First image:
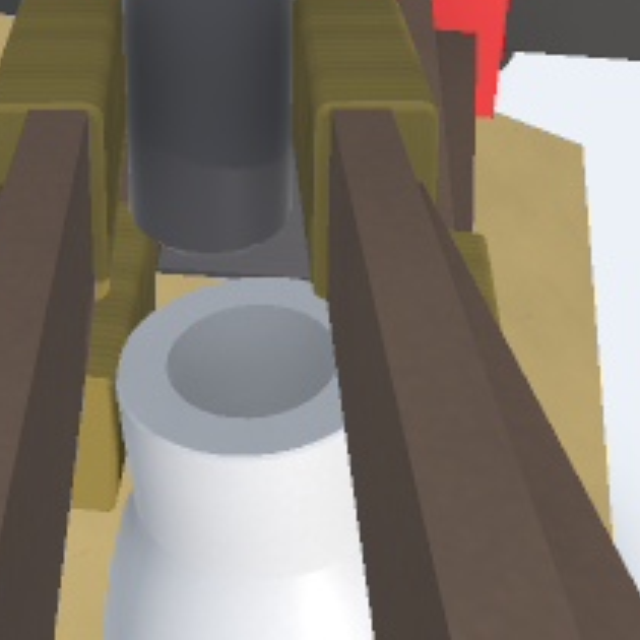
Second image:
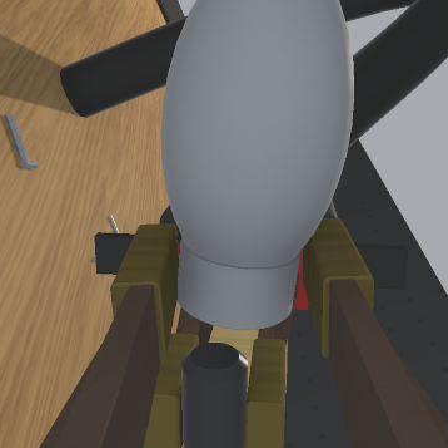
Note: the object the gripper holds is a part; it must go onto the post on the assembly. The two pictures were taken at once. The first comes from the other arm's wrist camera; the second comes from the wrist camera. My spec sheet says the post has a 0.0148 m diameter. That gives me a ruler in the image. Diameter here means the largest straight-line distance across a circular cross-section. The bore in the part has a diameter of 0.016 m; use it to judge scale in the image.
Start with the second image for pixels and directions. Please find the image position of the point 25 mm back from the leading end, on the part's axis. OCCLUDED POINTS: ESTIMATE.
(247, 192)
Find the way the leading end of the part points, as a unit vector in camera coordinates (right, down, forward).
[-0.10, 0.94, 0.32]
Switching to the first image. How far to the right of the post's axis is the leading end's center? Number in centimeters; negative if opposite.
0.38
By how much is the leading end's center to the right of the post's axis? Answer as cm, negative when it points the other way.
0.38
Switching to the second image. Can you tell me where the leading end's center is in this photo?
(233, 299)
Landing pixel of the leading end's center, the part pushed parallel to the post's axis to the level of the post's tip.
(233, 345)
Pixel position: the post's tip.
(214, 355)
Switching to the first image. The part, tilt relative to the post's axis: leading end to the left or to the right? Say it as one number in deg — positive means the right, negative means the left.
-6
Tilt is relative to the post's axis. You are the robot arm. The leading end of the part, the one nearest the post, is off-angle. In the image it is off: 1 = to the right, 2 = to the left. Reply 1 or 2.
2
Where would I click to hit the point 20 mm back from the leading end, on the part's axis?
(271, 524)
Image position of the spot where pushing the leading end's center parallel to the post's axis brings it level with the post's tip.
(251, 253)
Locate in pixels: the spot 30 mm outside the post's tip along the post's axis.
(213, 476)
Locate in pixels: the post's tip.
(210, 224)
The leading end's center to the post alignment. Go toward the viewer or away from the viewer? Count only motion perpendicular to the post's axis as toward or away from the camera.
away
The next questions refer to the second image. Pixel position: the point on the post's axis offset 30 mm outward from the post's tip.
(215, 228)
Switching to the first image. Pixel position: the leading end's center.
(251, 358)
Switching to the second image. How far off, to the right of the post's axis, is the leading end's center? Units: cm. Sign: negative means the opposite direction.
0.42
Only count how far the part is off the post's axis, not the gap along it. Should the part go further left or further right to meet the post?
left
